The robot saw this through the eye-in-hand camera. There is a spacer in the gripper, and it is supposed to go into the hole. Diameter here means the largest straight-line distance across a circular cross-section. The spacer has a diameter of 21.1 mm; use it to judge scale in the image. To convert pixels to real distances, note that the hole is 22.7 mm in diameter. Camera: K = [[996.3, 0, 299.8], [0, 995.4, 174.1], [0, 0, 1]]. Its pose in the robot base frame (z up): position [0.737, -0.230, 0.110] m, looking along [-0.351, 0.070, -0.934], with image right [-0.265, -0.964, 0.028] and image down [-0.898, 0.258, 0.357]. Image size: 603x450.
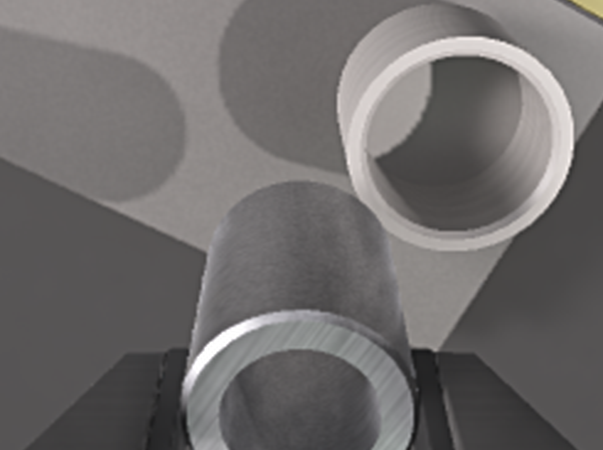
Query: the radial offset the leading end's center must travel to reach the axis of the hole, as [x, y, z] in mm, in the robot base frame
[4.8, -21.7, 0.0]
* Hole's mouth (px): (460, 148)
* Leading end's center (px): (300, 265)
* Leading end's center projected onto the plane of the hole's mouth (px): (297, 229)
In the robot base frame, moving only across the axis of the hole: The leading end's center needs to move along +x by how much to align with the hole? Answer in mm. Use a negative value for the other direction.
5
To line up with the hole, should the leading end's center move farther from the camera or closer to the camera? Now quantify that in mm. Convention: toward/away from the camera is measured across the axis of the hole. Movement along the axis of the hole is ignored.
5 mm closer
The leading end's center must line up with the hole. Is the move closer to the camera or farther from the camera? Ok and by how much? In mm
5 mm closer
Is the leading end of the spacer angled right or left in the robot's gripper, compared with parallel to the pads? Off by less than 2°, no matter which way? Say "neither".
neither
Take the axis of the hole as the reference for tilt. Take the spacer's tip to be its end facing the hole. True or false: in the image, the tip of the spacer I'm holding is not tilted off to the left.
True
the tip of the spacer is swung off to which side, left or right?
right
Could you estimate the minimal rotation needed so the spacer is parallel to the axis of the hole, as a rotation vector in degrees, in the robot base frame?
[2, 1, 0]
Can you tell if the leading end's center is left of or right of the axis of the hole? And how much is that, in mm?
22 mm left
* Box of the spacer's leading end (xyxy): [208, 181, 392, 345]
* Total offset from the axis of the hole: 22 mm
